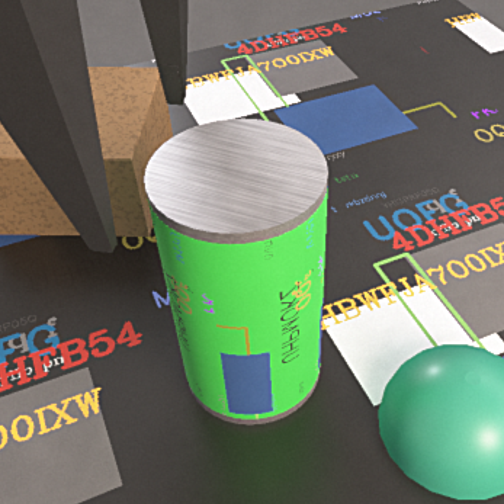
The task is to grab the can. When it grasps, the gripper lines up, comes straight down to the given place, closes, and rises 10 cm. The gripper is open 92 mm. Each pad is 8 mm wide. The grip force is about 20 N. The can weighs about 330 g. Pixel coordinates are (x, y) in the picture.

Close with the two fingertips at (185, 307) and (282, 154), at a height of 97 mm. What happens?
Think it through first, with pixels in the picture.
Way in: clear.
The fingers overlap it by 25 mm from their tips.
Width at the pads: 65 mm
Once gripped, the pads press on it head-on.
Weight: about 330 g
Center of mass: (246, 283), 0 mm horizontally from the middle of where it's gripped
The pads can hold that.
Answer: It's held firmly, and lifts cleanly.
